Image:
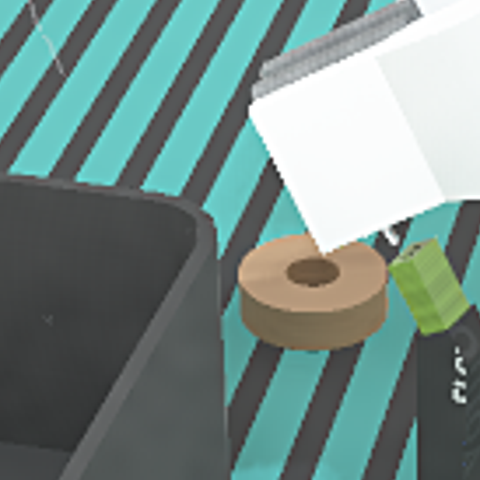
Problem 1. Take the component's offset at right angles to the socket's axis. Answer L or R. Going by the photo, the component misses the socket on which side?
L
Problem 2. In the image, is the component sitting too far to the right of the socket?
No
